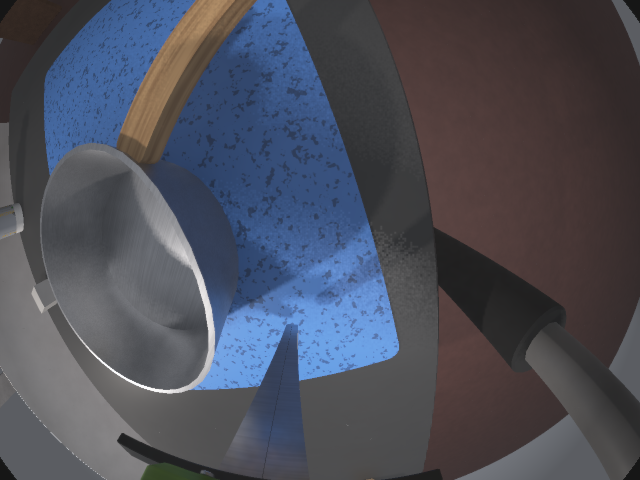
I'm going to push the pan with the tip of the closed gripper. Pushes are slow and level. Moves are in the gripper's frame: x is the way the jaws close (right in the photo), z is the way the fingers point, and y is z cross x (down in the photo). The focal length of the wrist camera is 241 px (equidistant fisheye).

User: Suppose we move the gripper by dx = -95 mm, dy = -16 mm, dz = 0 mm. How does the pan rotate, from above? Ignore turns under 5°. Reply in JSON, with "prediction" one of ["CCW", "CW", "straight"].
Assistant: {"prediction": "CW"}

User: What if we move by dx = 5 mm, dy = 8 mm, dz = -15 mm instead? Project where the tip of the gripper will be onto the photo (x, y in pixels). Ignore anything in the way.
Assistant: (298, 350)

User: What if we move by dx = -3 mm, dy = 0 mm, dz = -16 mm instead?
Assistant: (285, 342)
